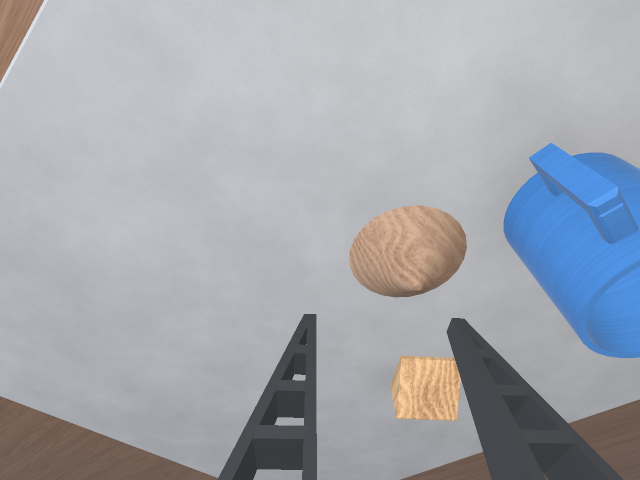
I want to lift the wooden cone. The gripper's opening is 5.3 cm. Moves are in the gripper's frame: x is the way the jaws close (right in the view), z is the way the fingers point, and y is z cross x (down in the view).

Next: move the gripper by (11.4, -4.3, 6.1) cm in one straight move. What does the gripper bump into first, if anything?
The mug
